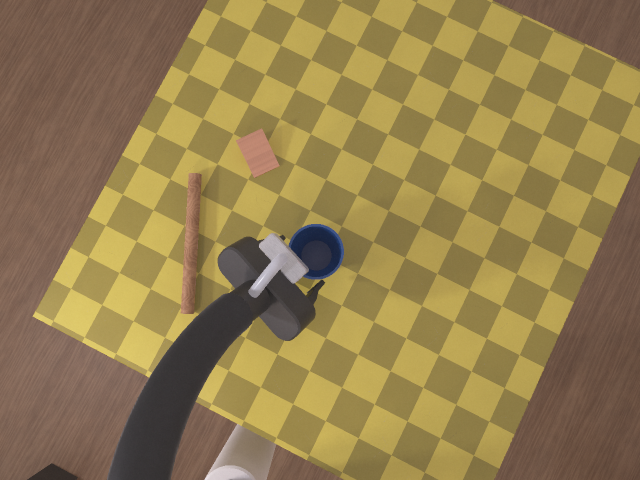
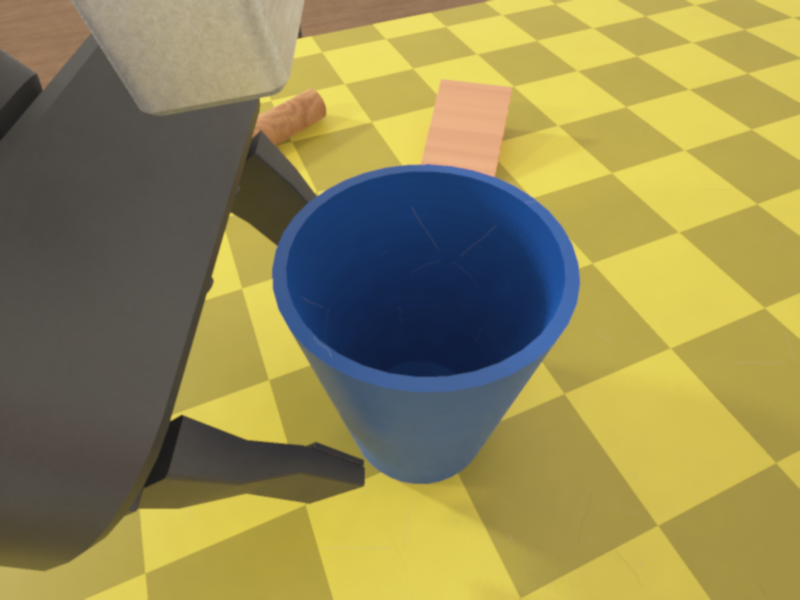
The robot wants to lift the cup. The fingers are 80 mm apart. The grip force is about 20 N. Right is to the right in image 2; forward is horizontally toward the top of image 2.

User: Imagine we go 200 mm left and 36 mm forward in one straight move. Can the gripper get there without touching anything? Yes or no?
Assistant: Yes
